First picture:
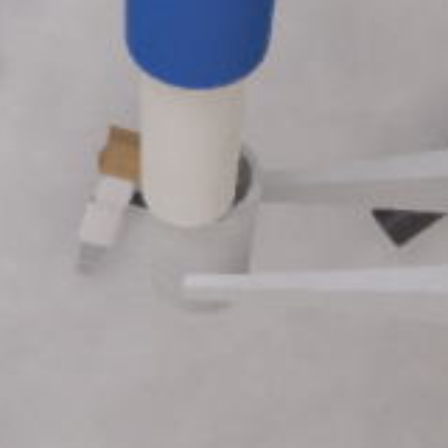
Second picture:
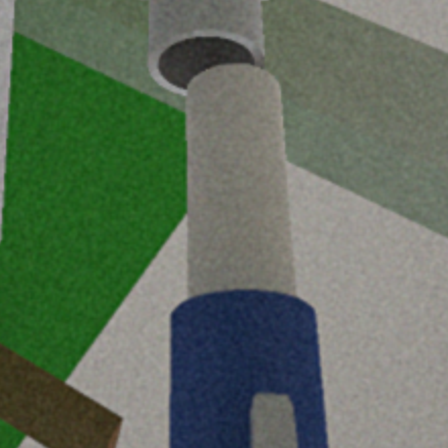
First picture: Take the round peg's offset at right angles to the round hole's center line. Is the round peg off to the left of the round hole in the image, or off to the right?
It's off to the left.
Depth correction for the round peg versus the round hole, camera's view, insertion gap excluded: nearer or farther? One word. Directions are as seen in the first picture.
farther
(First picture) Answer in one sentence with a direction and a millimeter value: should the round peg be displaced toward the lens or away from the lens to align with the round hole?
It should be displaced 5.1 mm away from the lens.
